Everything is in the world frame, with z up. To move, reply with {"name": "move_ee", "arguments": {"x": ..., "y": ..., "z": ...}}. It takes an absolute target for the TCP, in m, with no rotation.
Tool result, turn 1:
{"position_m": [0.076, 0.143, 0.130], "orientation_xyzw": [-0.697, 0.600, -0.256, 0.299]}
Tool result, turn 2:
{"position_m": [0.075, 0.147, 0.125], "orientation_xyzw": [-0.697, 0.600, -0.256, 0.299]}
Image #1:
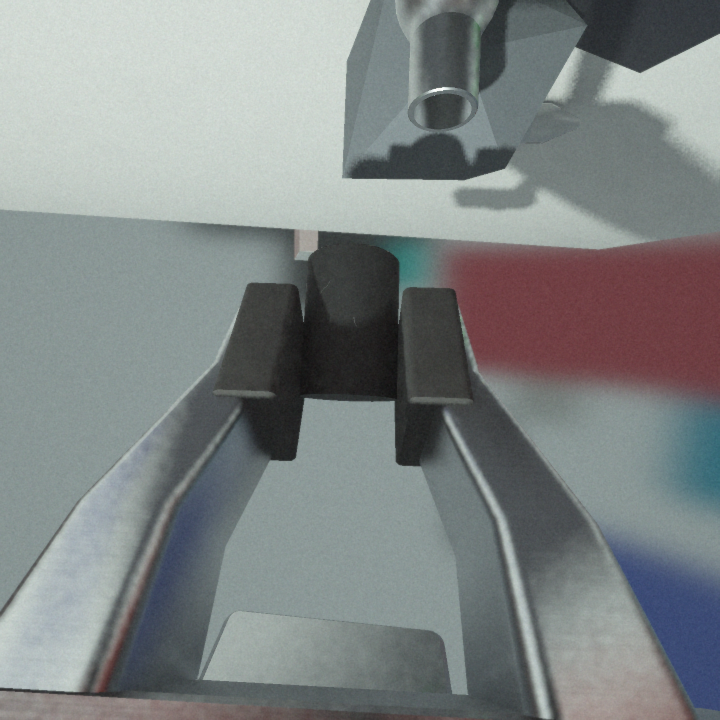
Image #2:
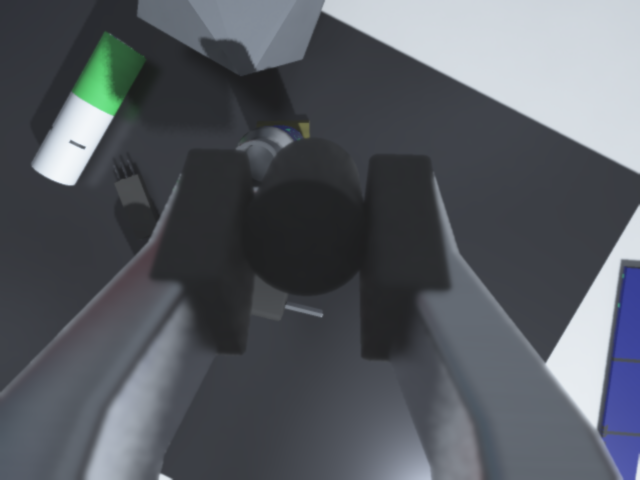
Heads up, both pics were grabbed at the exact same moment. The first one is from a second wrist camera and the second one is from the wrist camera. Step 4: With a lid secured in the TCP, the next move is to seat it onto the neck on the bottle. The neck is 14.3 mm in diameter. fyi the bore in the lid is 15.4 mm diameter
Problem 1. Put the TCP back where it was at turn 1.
{"name": "move_ee", "arguments": {"x": 0.076, "y": 0.143, "z": 0.130}}
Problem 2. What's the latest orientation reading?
[-0.697, 0.600, -0.256, 0.299]
